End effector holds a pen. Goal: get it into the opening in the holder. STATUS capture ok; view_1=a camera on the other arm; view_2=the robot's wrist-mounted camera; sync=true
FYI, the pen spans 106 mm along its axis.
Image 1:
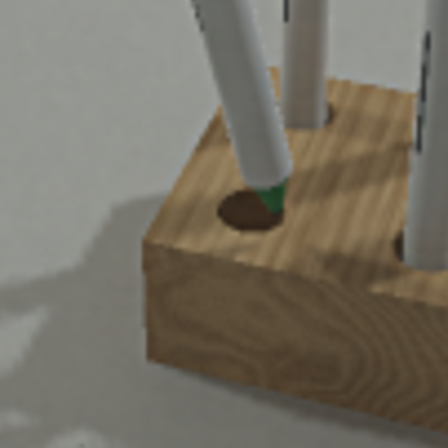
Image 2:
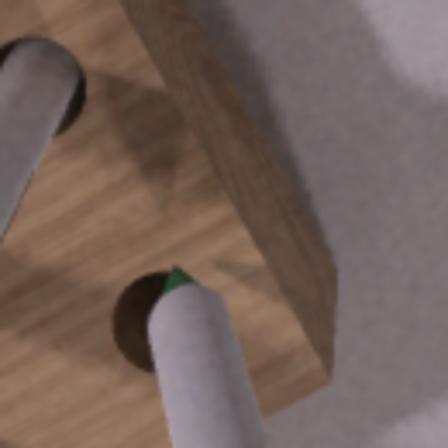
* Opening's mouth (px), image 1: (252, 211)
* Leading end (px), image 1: (279, 218)
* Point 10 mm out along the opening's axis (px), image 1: (253, 168)
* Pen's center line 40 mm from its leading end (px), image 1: (236, 55)
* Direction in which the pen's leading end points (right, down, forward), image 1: [0.22, 0.71, 0.66]
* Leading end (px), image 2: (175, 269)
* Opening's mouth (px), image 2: (164, 323)
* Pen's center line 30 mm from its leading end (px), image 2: (210, 406)
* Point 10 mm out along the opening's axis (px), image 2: (154, 363)
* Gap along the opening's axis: 4.6 mm
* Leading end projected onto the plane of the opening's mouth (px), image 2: (179, 252)
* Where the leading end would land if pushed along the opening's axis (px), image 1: (278, 237)
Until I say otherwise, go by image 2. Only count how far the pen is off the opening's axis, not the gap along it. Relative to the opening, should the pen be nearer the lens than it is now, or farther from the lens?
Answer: Farther
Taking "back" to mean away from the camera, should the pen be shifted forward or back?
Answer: back
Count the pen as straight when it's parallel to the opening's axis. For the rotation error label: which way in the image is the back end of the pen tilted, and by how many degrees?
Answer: Right, 14°
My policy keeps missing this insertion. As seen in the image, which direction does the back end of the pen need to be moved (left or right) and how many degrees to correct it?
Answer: Left, 14 degrees
